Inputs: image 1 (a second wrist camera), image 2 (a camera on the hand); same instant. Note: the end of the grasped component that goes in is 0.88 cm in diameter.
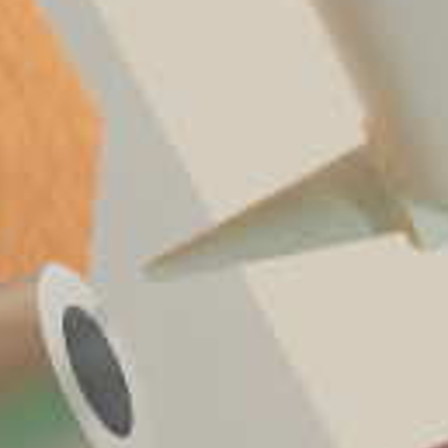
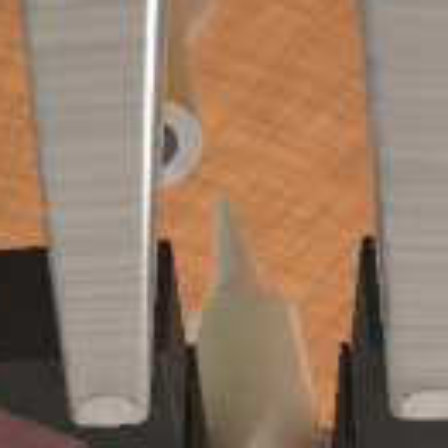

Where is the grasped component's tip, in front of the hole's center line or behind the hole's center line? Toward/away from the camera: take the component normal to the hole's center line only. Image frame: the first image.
Behind
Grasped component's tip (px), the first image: (147, 273)
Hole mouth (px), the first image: (99, 371)
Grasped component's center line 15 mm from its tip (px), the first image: (313, 213)
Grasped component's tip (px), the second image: (221, 197)
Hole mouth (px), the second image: (136, 147)
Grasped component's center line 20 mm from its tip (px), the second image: (240, 305)
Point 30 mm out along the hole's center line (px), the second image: (152, 316)
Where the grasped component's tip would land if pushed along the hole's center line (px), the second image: (219, 182)
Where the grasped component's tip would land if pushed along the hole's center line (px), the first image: (112, 286)

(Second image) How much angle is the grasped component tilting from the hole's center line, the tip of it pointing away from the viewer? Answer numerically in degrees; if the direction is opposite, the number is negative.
0

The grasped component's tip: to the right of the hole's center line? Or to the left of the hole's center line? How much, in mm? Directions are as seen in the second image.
Right, 10.7 mm

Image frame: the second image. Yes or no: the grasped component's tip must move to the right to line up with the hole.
No

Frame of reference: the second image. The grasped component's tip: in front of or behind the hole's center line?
Behind

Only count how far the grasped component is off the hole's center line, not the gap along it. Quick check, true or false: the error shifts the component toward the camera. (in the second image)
False
